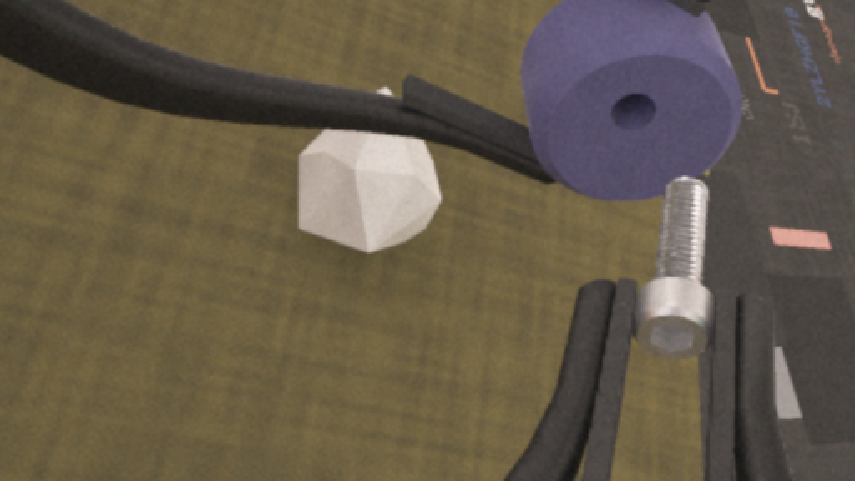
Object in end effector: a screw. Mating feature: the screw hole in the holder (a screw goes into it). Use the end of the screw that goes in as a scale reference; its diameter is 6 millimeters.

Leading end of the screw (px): (686, 192)
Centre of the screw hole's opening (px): (633, 112)
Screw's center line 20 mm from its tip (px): (675, 308)
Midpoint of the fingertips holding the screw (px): (676, 297)
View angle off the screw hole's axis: 40°
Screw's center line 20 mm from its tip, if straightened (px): (724, 309)
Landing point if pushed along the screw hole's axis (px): (653, 91)
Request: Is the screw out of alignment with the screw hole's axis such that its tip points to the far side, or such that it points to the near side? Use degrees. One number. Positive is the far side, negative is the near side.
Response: 6
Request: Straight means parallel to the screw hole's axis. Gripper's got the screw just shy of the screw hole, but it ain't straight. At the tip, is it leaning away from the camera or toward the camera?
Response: Away
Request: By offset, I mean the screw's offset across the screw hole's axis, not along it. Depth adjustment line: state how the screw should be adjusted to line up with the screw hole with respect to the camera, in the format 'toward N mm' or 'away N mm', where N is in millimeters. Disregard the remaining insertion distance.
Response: away 2.6 mm
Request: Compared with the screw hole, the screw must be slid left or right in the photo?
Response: Left
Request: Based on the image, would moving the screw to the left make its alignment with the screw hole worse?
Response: No
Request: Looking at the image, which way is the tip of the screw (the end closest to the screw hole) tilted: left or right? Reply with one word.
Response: right
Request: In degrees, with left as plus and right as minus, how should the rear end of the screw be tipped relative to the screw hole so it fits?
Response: -16°
